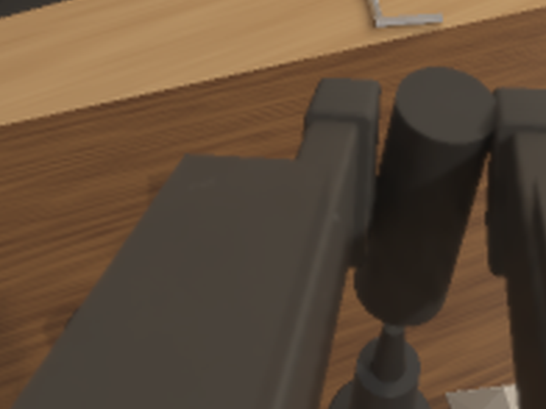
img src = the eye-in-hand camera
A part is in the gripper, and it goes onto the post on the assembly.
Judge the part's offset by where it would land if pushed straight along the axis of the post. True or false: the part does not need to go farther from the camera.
True
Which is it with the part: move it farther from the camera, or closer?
Move it closer to the camera, 1 mm.
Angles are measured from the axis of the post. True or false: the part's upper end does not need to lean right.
true
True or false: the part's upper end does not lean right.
false
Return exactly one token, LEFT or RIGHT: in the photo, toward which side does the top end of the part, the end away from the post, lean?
RIGHT
